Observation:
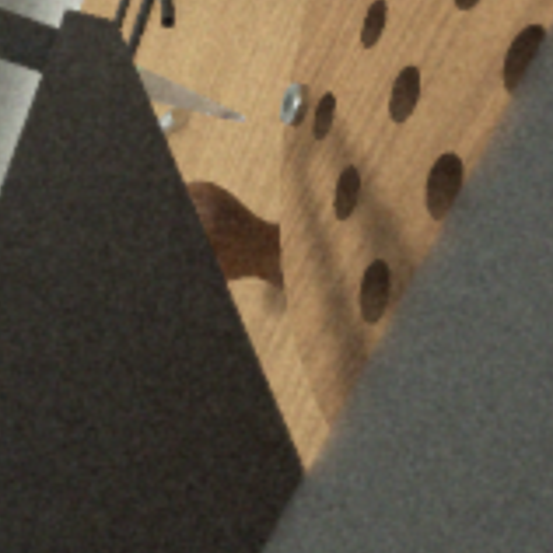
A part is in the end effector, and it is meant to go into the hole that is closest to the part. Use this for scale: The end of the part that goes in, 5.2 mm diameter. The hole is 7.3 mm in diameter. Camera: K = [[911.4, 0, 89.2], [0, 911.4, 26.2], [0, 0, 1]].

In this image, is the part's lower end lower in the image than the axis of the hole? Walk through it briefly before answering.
Tip at (244, 119), hole at (323, 116)
Gap along the axis ≈ 11.0 mm
Pushed straight in, it lands at (316, 138)
Its miss has a component of 23.8 px down in the image
Scale that way ≈ 6.98 px/mm
Offset = 23.8 / 6.98 = 3.4 mm
So: yes

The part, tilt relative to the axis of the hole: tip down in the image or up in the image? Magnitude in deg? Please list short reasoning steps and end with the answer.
Tip at (244, 119)
30 mm back along its center line: (45, 49)
If it were straight, that would be at (40, 65)
The difference has a component of 16.9 px up in the image
At about 7.19 px/mm, that's 16.9 / 7.19 = 2.4 mm
Its back end leans asin(2.4 / 30) = 5° that way, so its tip points down in the image
So: 5 degrees down
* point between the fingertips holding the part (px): (80, 47)
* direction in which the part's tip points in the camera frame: [0.94, 0.34, 0.08]
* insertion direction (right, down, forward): [0.96, 0.26, 0.11]
